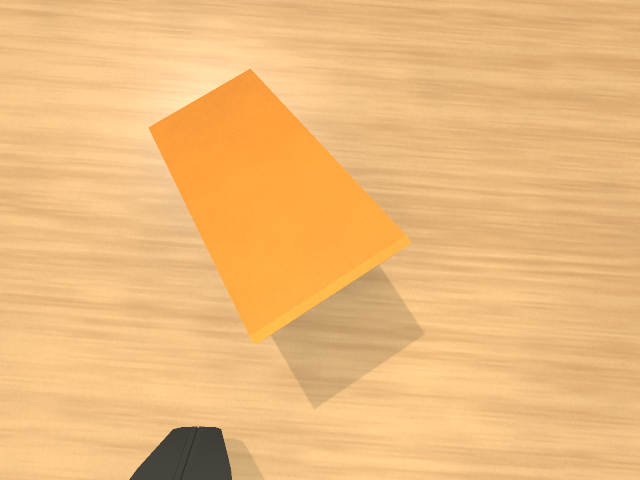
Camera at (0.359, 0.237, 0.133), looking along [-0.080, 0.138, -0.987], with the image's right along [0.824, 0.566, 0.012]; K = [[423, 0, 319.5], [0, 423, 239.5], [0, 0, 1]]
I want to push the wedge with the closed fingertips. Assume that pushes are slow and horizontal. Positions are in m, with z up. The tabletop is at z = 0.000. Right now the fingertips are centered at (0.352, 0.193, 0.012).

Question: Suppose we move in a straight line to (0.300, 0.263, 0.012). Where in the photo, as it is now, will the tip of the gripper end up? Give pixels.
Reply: (200, 122)

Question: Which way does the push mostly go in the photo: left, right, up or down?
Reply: up

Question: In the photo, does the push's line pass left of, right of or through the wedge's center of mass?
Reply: Left of it

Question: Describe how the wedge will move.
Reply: It slides, and turns clockwise by about 20° (seen from above).
